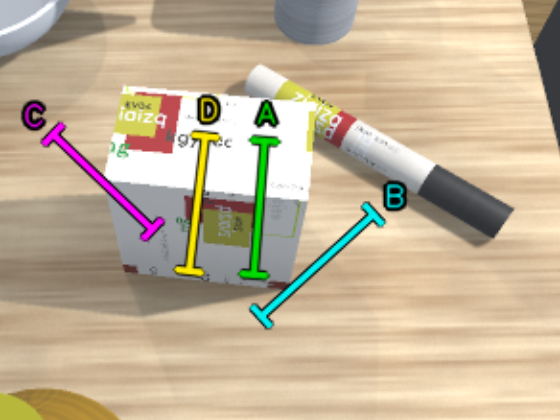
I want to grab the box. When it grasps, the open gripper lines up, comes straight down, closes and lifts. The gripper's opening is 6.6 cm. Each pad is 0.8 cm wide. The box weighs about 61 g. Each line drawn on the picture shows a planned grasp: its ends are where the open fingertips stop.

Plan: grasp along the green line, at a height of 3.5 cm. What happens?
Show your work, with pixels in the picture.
Open fingertips: (253, 274) and (264, 140)
Way in: clear.
The fingers overlap it by 3.9 cm from their tips.
Width at the pads: 4.3 cm
Once gripped, the pads press on it head-on.
Weight: about 61 g
Center of mass: (211, 195), 2.0 cm horizontally from the middle of where it's gripped
The pads can hold that.
Answer: It's held firmly, and lifts cleanly.
